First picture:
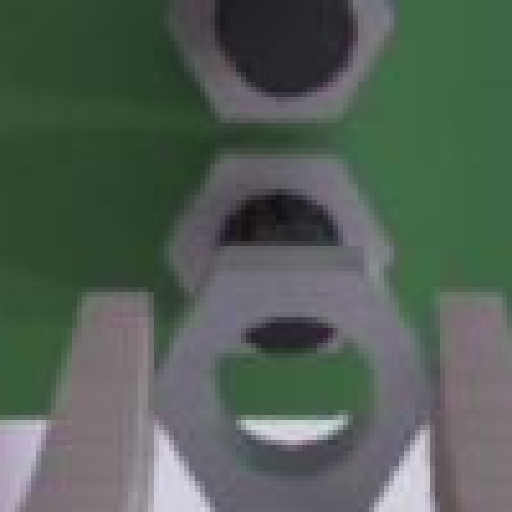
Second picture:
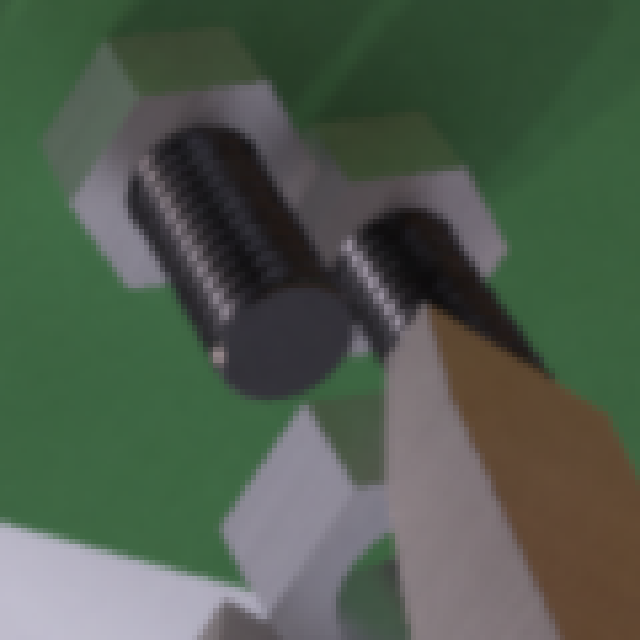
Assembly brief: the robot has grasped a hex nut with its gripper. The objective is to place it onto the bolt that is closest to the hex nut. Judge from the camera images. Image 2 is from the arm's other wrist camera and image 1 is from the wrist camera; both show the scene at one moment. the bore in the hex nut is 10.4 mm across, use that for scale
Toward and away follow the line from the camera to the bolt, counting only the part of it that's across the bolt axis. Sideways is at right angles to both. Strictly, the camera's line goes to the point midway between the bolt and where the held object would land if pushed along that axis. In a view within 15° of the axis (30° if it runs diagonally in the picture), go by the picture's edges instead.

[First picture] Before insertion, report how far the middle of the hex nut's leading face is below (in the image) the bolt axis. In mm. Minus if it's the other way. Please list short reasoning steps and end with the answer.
Leading end at (291, 365), bolt at (290, 291)
Gap along the axis ≈ 17.4 mm
Pushed straight on, it lands at (280, 319)
Its miss has a component of 27.9 px down in the image
Scale that way ≈ 13.6 px/mm
Offset = 27.9 / 13.6 = 2.1 mm
Answer: +2.1
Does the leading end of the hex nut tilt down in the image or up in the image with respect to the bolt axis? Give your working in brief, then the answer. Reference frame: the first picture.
Leading end at (291, 365)
10 mm back along its center line: (292, 404)
If it were straight, that would be at (299, 397)
The difference has a component of 7.4 px down in the image
At about 16.06 px/mm, that's 7.4 / 16.06 = 0.5 mm
Its tail end leans asin(0.5 / 10) = 3° that way, so its leading end points up in the image
Answer: Up
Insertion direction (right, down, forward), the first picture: [-0.04, -0.21, 0.98]
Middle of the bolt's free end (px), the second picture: (288, 344)
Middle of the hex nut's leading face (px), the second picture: (368, 499)
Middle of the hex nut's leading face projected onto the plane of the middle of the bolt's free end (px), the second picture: (269, 327)
